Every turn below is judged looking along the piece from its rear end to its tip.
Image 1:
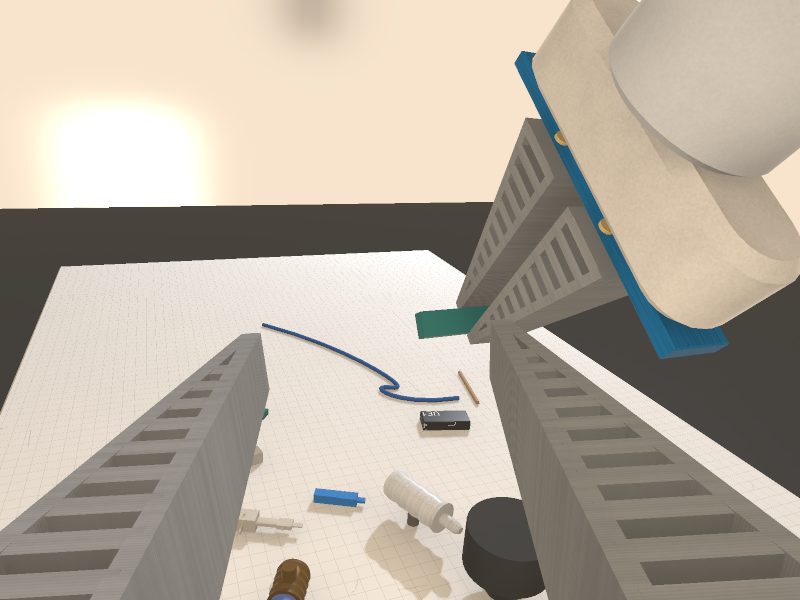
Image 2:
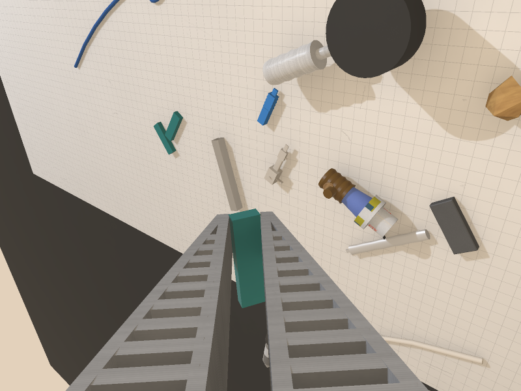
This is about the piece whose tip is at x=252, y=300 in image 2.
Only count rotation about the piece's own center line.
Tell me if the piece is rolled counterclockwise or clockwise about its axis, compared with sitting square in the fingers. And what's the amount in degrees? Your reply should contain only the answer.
18° counterclockwise
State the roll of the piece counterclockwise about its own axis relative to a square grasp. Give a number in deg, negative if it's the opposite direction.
18
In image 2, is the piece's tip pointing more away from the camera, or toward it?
Away
